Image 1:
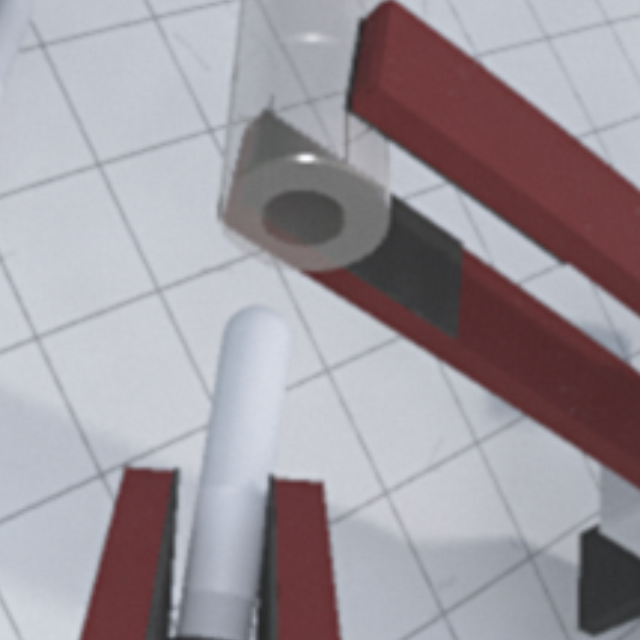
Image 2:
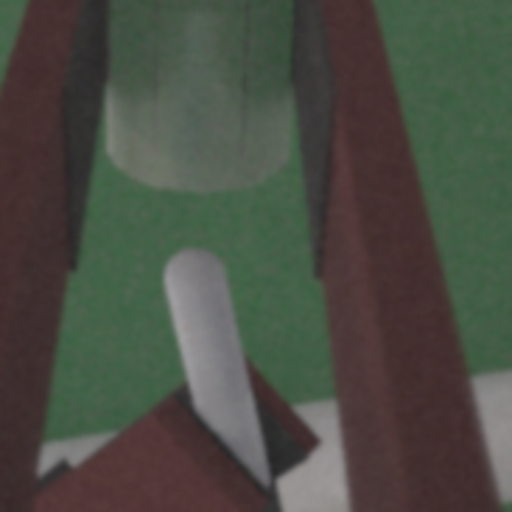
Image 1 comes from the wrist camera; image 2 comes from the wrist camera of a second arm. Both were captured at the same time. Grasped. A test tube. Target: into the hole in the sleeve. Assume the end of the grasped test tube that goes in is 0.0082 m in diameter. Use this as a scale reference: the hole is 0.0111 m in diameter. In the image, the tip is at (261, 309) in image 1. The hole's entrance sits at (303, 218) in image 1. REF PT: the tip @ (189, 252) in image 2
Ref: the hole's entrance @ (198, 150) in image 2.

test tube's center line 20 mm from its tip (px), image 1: (237, 467)
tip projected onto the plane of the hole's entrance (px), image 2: (191, 129)
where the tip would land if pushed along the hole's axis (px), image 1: (269, 195)
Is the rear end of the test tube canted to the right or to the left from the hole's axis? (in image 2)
right
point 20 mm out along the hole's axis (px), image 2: (195, 286)
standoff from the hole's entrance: 18.5 mm
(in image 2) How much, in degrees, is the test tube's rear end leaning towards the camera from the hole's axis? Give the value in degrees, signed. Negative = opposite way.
3
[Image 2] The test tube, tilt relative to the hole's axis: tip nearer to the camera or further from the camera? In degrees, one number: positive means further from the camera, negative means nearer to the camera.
3
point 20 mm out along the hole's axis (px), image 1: (297, 342)
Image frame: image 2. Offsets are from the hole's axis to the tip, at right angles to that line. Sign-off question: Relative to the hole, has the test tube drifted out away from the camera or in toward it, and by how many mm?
Out away from the camera, 6.0 mm
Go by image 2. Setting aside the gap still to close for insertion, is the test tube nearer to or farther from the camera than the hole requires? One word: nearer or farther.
farther
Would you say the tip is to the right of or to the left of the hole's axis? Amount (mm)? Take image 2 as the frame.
0.9 mm left
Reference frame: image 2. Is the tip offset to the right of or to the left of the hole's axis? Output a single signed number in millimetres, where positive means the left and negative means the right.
0.9
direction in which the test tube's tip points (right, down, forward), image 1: [0.13, -0.93, 0.34]
